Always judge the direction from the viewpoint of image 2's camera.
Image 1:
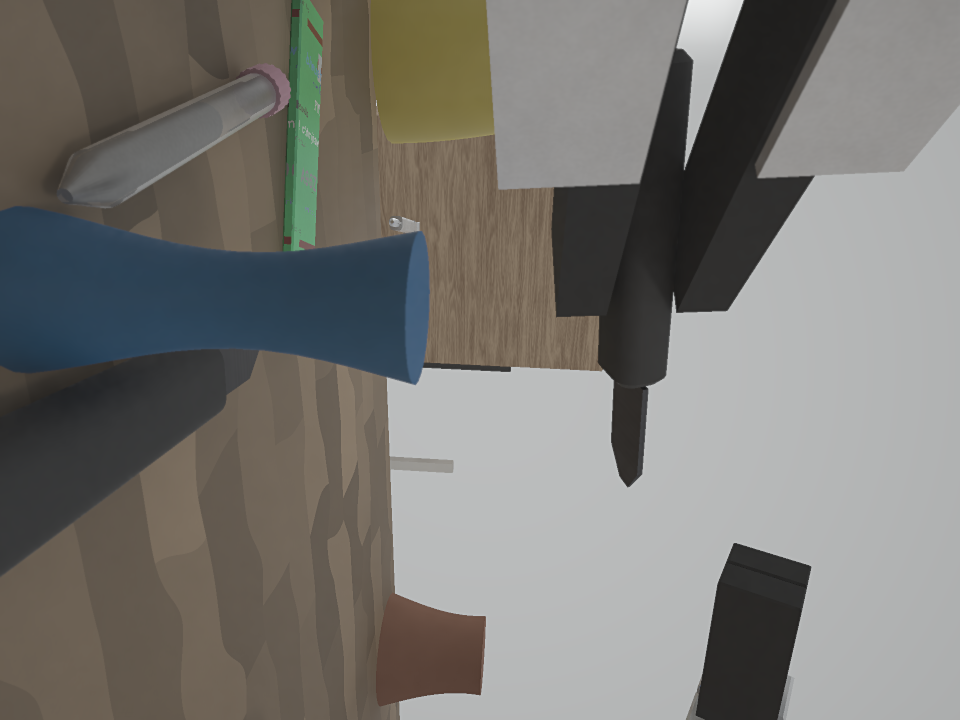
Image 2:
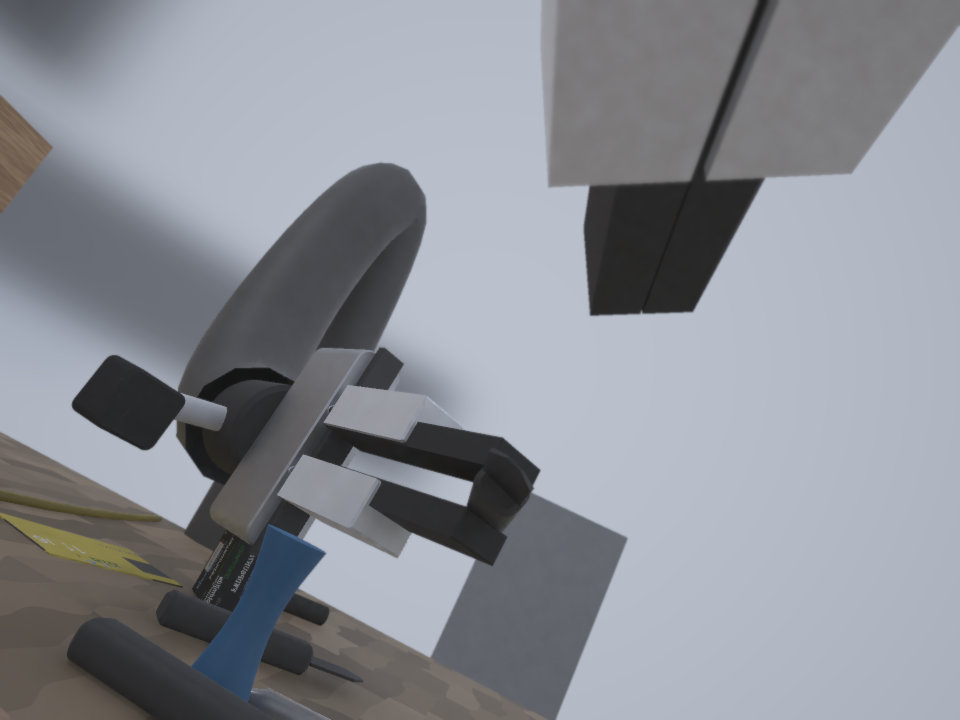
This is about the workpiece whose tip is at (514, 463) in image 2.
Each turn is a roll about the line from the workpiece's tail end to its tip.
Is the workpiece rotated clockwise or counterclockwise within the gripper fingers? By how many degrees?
Clockwise, 17°
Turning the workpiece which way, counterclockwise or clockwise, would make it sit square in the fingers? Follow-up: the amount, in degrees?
Counterclockwise, 17°
